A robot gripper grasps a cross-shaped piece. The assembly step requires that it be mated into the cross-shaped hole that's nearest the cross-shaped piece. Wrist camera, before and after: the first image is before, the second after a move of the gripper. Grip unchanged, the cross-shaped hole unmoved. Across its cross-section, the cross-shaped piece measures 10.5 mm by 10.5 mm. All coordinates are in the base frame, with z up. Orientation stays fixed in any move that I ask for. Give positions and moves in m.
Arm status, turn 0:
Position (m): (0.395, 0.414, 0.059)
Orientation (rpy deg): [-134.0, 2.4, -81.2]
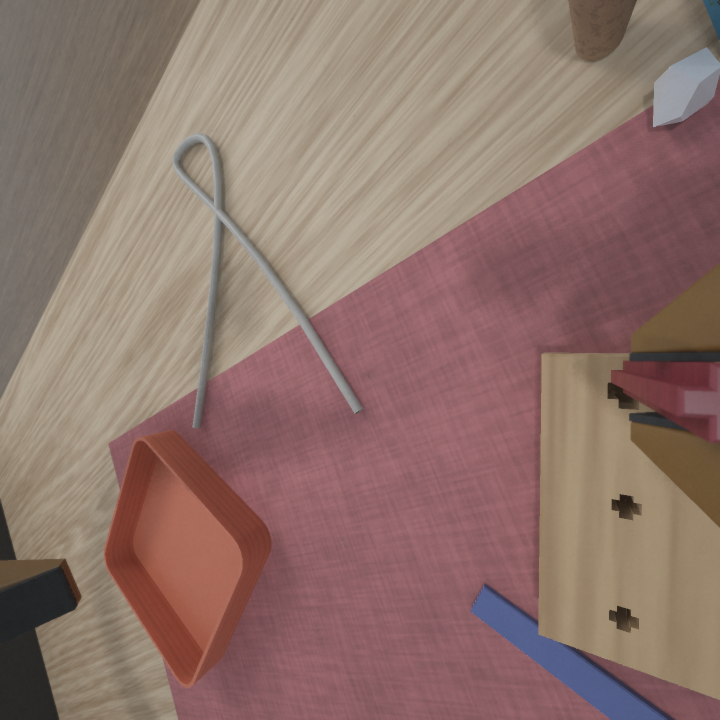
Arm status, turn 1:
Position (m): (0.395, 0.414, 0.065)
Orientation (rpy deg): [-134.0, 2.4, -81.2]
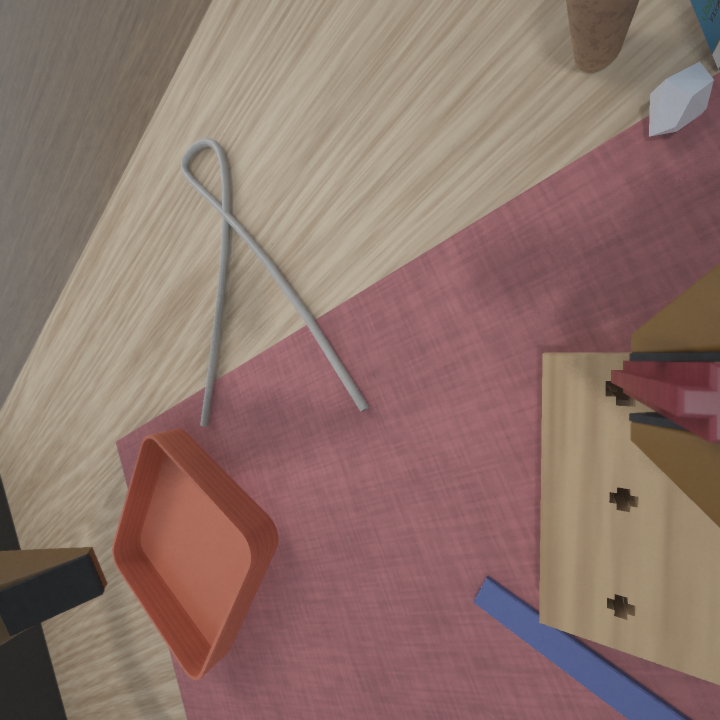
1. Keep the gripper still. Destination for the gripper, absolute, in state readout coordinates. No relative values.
(0.395, 0.414, 0.065)
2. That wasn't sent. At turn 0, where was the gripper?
(0.395, 0.414, 0.059)
